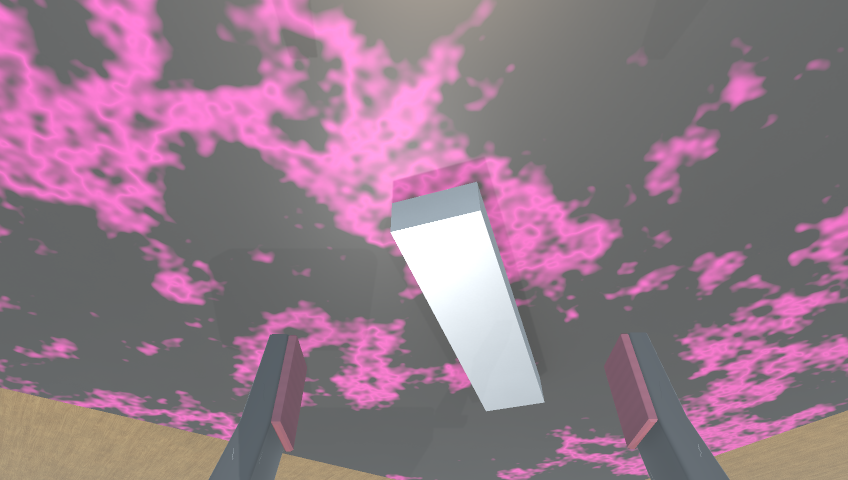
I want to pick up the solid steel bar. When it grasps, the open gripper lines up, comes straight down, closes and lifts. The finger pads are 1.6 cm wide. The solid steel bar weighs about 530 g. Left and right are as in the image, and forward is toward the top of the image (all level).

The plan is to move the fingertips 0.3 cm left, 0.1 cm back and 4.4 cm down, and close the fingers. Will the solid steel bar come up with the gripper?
No
